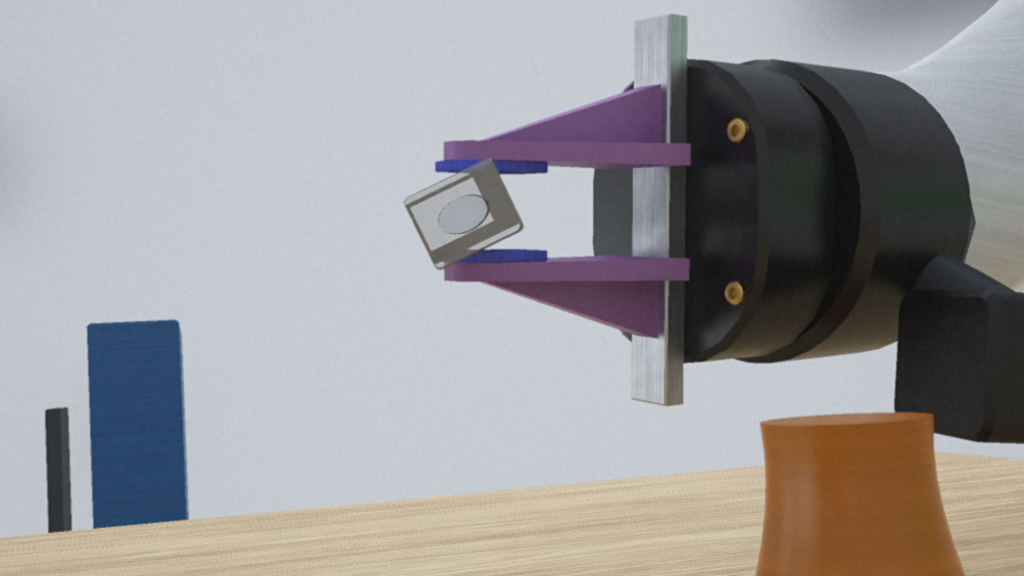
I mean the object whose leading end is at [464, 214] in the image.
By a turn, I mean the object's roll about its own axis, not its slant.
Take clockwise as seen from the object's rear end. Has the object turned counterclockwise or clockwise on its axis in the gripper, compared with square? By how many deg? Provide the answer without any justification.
26° clockwise

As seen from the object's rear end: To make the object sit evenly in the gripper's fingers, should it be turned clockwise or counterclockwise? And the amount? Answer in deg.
26° counterclockwise

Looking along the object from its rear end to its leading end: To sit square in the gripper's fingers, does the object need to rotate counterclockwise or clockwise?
counterclockwise

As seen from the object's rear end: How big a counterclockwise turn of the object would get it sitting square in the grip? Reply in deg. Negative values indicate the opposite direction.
+26
